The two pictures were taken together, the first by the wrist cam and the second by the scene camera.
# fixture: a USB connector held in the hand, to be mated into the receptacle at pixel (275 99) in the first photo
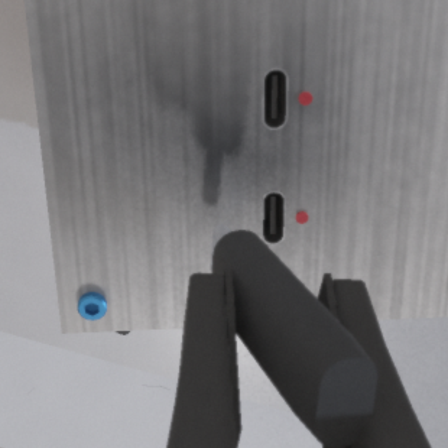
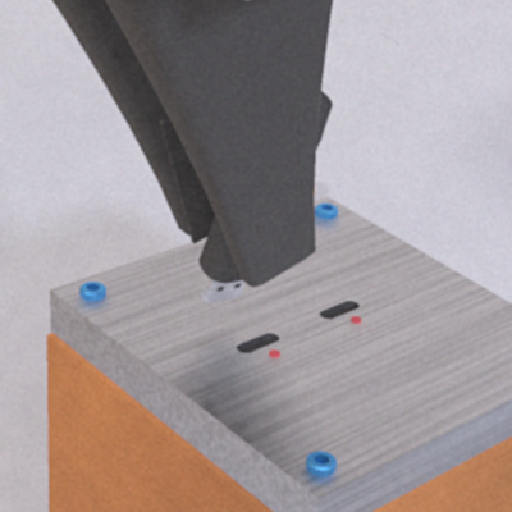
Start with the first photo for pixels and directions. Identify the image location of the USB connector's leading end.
(218, 249)

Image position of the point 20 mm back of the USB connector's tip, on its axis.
(269, 310)

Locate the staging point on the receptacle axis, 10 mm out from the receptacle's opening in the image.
(283, 126)

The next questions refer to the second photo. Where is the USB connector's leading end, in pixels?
(220, 296)

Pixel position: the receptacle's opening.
(339, 310)

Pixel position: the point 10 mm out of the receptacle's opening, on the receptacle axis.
(345, 262)

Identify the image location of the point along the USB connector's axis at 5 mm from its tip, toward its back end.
(228, 275)

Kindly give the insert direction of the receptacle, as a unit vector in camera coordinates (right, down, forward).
[-0.09, 0.84, 0.54]

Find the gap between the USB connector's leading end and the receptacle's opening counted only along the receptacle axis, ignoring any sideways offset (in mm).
5.6

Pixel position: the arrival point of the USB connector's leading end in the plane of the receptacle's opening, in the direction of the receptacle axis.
(218, 323)

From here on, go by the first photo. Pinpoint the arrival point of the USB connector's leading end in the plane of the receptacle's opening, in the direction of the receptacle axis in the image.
(216, 230)

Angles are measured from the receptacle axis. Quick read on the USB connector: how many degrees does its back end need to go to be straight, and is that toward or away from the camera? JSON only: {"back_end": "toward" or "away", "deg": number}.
{"back_end": "away", "deg": 2}

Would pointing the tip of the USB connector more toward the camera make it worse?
No

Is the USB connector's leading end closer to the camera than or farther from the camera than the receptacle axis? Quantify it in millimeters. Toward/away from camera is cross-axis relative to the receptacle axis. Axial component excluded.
19.5 mm farther

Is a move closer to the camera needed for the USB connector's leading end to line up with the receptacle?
Yes

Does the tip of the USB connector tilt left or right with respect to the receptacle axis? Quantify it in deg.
16° left

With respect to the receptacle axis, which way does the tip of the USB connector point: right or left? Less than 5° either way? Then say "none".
Left

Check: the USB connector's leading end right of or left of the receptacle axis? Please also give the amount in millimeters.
12.5 mm left

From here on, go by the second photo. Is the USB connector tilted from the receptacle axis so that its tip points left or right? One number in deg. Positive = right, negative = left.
-14
